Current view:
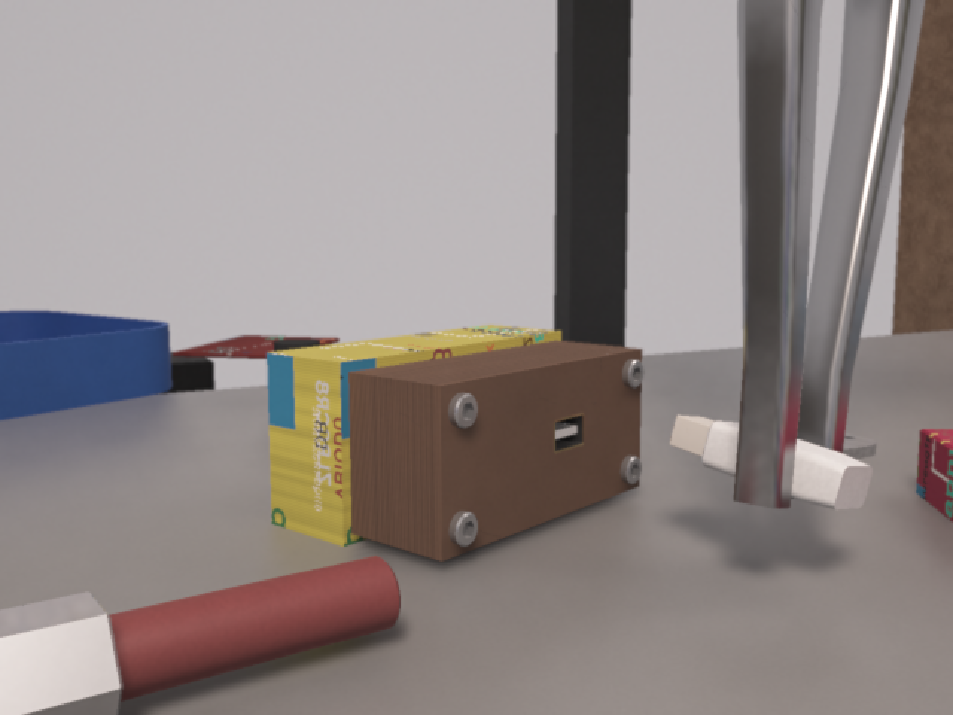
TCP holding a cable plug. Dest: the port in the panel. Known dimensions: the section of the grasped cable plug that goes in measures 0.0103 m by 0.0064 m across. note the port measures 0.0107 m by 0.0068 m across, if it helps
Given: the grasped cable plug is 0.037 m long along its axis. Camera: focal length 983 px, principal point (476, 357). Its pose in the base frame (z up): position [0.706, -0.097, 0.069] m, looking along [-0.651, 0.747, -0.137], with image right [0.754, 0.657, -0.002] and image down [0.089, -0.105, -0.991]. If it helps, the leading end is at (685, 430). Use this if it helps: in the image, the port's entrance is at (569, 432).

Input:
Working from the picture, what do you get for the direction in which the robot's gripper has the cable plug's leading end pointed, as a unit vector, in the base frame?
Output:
[-0.99, 0.08, 0.14]
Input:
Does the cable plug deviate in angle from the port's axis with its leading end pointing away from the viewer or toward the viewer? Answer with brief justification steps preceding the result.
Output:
If it were straight, the cable plug would be seen about 62° from end-on
It's seen about 60° from end-on
Its rear end leans 62 - 60 = 2° toward the viewer, so its leading end points away from the viewer
Answer: Away
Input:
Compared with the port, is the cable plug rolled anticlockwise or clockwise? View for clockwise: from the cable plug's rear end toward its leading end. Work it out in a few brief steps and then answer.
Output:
Across its leading end, its midline runs from (681, 445) to (689, 415)
Matched to the port, that would run from (683, 445) to (687, 415)
So it's rolled about 10° clockwise
Answer: Clockwise
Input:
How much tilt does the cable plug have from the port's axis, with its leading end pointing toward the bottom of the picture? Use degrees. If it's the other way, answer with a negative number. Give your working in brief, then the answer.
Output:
Leading end at (685, 430)
30 mm back along its center line: (820, 476)
If it were straight, that would be at (828, 452)
The difference has a component of 24.9 px toward the bottom of the picture
At about 5.36 px/mm, that's 24.9 / 5.36 = 4.6 mm
Its rear end leans asin(4.6 / 30) = 9° that way, so its leading end points toward the top of the picture
Answer: -9
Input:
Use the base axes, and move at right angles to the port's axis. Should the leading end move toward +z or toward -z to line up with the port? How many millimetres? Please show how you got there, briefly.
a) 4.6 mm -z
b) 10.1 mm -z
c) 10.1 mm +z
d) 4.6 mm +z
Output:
Move toward the bottom of the picture ≈ 4.5 mm, along [0.00, -0.25, -0.97]
Move away from the viewer ≈ 0.8 mm, along [0.00, 0.97, -0.25]
z: 4.5 × -0.97 + 0.8 × -0.25 = -4.6 mm
Answer: a
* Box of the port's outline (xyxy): [555, 414, 583, 451]
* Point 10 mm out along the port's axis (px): (606, 439)
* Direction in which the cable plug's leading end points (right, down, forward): [-0.69, -0.23, 0.68]
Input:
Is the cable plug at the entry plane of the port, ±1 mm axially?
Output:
No
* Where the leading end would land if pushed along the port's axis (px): (570, 412)
